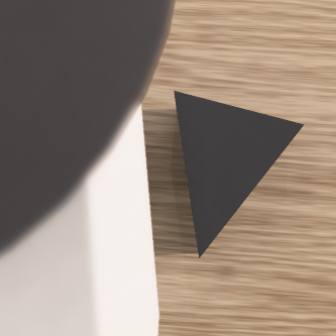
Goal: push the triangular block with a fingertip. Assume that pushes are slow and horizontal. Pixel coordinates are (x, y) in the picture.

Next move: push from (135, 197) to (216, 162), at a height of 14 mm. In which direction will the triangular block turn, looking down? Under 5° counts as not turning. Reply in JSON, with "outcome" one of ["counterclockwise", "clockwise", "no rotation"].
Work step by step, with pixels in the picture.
In the picture, it goes mostly right.
The center of mass is at (223, 161).
The push's line passes through the center of mass.
Pushing right, through the center of mass, slides it with almost no turn.
Answer: {"outcome": "no rotation"}
